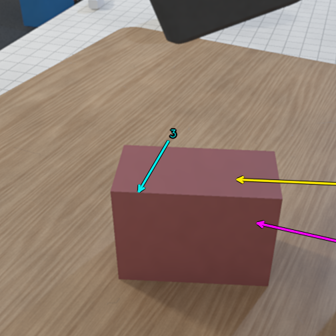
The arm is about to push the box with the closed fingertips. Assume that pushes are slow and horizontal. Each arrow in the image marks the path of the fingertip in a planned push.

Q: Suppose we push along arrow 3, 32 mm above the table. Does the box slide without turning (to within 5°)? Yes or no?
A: No
